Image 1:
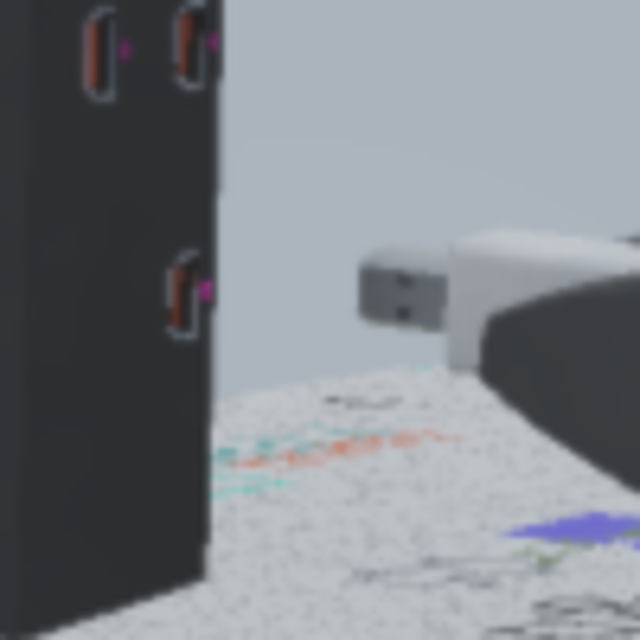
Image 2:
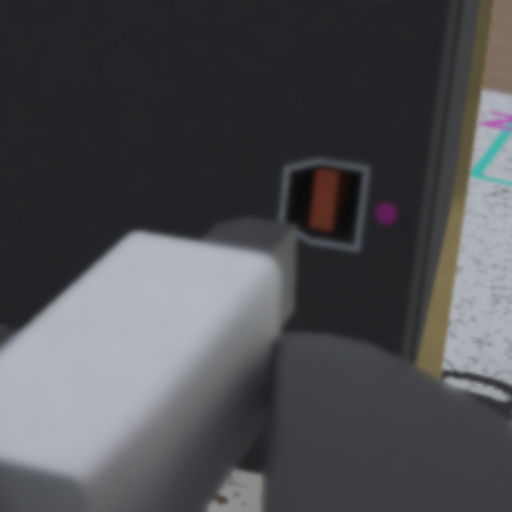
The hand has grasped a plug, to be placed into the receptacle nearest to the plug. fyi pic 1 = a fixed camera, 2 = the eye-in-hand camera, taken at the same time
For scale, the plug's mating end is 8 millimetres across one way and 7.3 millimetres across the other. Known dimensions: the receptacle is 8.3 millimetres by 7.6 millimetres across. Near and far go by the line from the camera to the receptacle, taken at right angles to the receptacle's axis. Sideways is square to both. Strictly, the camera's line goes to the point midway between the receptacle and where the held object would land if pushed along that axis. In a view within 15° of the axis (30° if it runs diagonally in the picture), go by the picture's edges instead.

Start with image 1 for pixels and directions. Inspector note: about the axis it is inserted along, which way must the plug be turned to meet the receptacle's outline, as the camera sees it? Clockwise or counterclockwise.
clockwise
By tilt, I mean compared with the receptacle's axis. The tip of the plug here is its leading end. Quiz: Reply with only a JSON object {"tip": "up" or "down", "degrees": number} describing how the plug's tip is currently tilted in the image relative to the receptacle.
{"tip": "up", "degrees": 4}
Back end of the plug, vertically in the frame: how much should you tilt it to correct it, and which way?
4°, up
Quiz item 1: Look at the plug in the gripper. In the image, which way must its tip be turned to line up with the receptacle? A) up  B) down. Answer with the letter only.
B
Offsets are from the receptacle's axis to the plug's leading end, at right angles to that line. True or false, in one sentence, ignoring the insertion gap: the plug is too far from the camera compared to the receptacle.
False, it is not too far from the camera.
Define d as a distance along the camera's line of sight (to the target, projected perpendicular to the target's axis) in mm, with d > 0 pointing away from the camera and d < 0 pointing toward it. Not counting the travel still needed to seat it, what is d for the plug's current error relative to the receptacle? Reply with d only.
-3
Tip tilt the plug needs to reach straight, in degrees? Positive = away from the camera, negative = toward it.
-8°
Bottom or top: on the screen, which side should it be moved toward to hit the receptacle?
bottom
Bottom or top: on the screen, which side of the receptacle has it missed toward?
top
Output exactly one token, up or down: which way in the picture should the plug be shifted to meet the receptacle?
down
